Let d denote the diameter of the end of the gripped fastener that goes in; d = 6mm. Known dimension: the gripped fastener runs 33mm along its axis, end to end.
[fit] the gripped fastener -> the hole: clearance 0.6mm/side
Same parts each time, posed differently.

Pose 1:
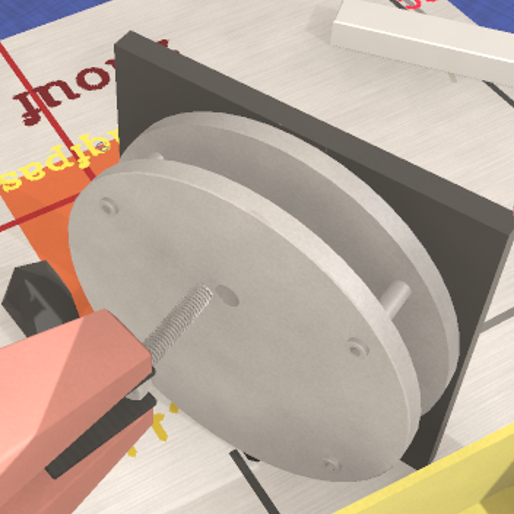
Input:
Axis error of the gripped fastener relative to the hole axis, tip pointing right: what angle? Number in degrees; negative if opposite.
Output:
0

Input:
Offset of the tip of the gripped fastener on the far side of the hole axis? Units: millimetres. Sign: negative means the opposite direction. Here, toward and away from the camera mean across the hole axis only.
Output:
2.2

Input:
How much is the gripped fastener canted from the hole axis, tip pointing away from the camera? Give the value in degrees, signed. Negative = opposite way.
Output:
0

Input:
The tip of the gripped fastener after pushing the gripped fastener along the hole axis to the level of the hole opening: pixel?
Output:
(208,285)

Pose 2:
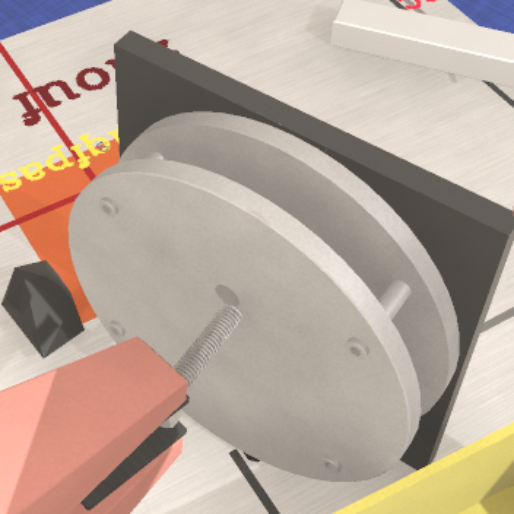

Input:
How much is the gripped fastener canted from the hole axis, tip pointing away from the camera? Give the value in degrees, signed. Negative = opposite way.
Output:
-4

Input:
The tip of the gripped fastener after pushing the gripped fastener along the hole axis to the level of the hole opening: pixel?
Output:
(238,305)

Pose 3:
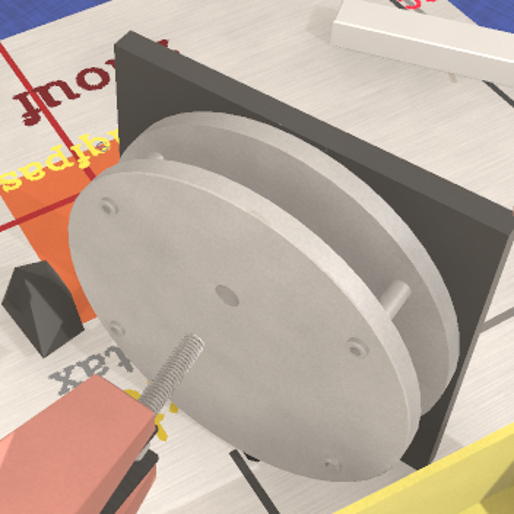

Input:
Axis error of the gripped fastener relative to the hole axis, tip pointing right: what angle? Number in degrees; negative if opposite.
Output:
-4

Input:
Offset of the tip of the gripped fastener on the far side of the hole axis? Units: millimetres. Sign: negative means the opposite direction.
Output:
3.2

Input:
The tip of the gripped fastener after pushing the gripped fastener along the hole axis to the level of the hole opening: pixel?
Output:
(226,303)

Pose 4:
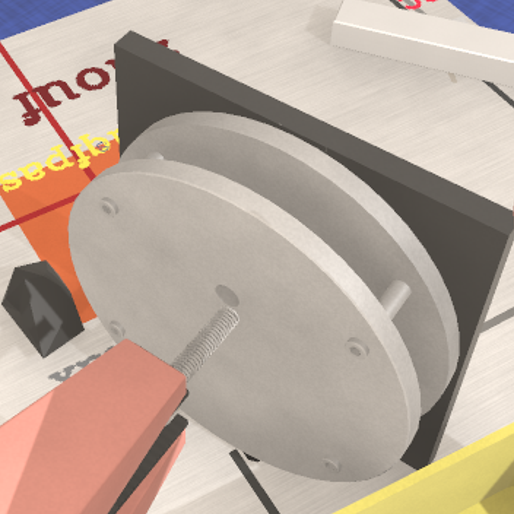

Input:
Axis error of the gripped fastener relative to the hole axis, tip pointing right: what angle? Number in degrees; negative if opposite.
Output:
1

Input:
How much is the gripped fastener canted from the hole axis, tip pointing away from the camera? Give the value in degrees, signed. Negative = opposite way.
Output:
0

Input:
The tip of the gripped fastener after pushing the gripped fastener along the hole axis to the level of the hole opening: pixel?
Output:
(239,303)

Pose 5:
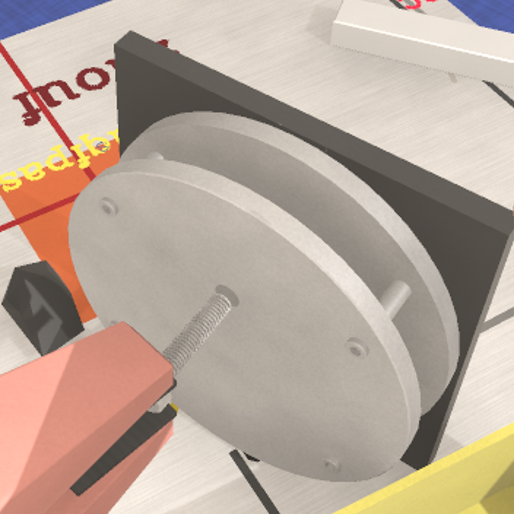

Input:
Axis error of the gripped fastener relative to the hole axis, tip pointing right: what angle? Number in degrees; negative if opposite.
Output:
0

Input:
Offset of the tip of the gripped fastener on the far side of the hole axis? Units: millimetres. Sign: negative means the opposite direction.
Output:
0.0

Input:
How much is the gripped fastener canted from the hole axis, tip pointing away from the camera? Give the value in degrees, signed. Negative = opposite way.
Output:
0

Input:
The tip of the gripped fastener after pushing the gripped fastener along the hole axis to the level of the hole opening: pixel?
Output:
(227,295)

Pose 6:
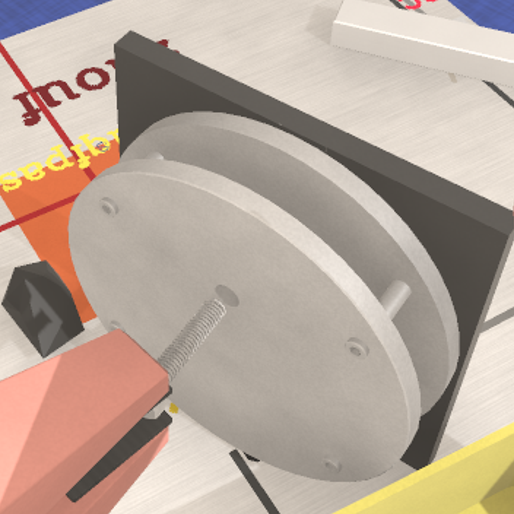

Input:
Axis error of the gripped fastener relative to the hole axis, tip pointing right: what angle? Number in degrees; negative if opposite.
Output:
-1

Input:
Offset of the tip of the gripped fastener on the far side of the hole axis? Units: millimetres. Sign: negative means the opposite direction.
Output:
1.7

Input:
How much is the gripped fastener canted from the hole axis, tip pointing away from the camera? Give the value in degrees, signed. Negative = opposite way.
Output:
-1

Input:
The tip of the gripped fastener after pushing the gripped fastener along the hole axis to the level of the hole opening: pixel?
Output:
(223,297)
